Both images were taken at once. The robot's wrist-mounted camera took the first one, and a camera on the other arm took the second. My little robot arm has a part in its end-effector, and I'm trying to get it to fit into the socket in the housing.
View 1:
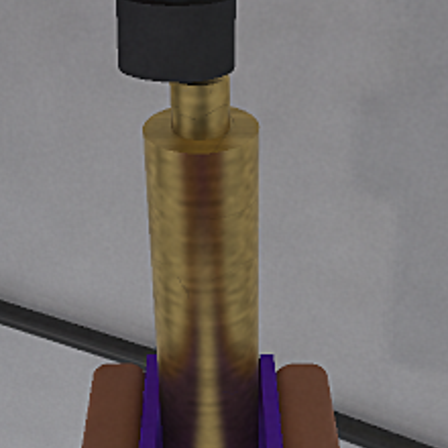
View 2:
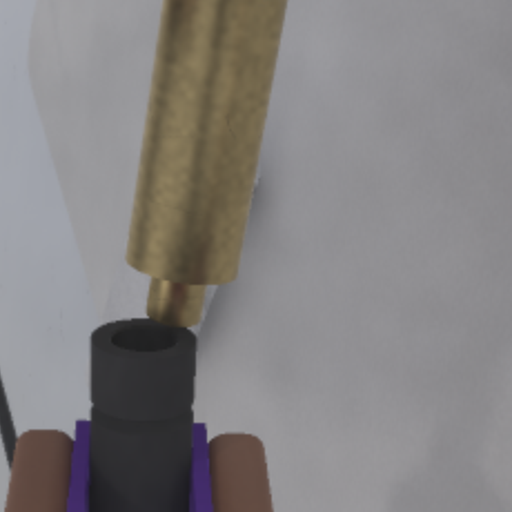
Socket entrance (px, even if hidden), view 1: (176, 66)
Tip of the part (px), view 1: (199, 74)
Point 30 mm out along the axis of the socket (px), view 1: (178, 377)
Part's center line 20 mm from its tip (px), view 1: (205, 271)
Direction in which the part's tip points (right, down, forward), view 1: [-0.02, -0.84, -0.54]
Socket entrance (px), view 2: (143, 337)
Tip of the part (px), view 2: (173, 317)
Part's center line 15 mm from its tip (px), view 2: (199, 155)
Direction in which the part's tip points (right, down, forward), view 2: [-0.15, 0.93, 0.34]
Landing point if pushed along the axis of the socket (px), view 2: (172, 331)
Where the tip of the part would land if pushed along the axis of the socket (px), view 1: (199, 58)
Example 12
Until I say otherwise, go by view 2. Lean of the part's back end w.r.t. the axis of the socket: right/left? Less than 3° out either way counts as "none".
Right
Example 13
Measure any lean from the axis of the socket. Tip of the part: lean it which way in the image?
Right
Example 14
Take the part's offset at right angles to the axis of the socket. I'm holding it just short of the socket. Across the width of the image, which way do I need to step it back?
To the left.
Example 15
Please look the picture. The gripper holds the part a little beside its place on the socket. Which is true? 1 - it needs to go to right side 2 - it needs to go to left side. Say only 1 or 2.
2
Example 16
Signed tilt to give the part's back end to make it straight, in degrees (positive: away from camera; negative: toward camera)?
-2°
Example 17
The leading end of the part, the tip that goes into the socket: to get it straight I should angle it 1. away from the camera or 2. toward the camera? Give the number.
1
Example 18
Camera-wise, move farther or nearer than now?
Nearer
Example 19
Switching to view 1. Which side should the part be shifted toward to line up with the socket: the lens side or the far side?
the lens side
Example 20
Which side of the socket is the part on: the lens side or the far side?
the far side
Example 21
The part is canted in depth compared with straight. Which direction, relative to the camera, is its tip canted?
Toward the camera
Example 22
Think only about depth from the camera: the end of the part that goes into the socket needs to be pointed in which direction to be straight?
Away from the camera
